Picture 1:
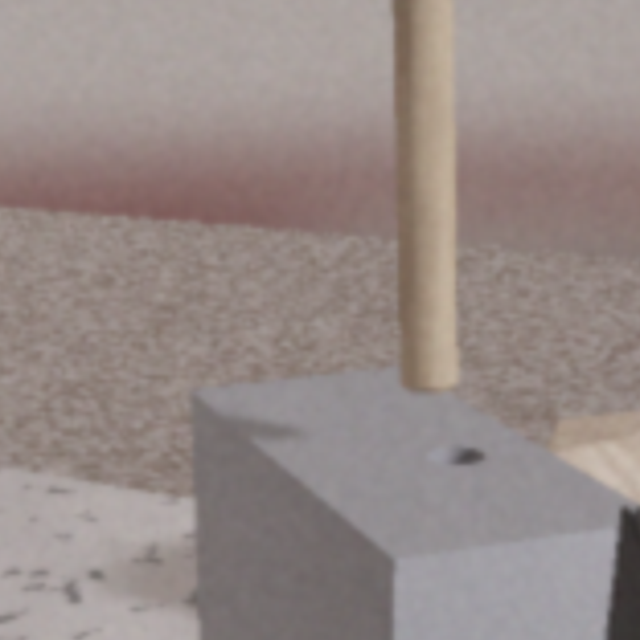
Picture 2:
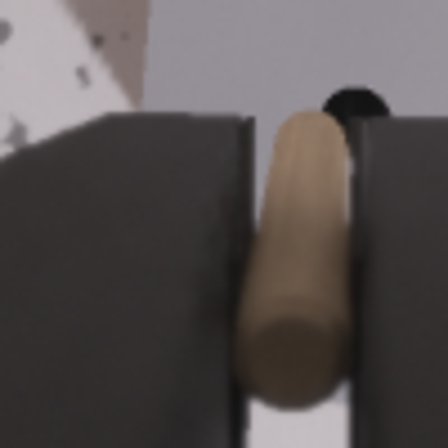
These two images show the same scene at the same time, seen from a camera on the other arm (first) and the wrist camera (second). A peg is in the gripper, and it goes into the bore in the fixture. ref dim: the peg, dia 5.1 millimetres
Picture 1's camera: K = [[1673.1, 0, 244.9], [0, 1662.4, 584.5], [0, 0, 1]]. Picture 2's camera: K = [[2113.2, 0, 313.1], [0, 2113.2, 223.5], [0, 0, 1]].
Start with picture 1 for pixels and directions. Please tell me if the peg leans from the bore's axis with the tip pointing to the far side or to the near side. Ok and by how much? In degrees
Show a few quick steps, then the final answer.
If it were straight, the peg would be seen about 74° from end-on
It's seen about 78° from end-on
Its rear end leans 78 - 74 = 4° to the far side, so its tip points to the near side
Answer: 4 degrees to the near side
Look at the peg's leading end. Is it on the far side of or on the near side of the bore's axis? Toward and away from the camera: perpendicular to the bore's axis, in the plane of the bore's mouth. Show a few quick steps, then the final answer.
Tip at [428, 390], bore at [456, 455]
Gap along the axis ≈ 6.8 mm
Pushed straight in, it lands at [426, 461]
Its miss has a component of 6.0 px to the near side
Scale that way ≈ 3.32 px/mm
Offset = 6.0 / 3.32 = 1.8 mm
Answer: Near side
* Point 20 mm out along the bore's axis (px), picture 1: [462, 240]
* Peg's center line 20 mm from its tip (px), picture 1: [425, 164]
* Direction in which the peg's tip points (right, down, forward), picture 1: [0.05, 0.95, 0.31]
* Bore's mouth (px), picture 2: [355, 122]
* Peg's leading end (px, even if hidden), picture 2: [310, 144]
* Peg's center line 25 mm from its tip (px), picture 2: [305, 203]
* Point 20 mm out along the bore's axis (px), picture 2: [356, 185]
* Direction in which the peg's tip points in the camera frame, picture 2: [0.01, -0.18, 0.98]
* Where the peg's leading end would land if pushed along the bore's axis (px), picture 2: [311, 124]
